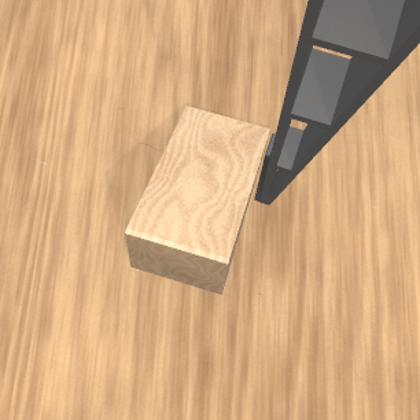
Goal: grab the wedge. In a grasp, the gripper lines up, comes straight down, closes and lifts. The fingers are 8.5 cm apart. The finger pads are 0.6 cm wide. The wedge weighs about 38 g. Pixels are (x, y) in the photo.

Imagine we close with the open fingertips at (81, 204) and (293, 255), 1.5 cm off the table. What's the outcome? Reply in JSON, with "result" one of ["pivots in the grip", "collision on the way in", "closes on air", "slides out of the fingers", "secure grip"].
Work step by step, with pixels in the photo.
Way in: clear.
The fingers overlap it by 2.0 cm from their tips.
Width at the pads: 3.7 cm
Once gripped, the pads press on it head-on.
Weight: about 38 g
Center of mass: (196, 207), 1.1 cm horizontally from the middle of where it's gripped
The pads can hold that.
Answer: {"result": "secure grip"}
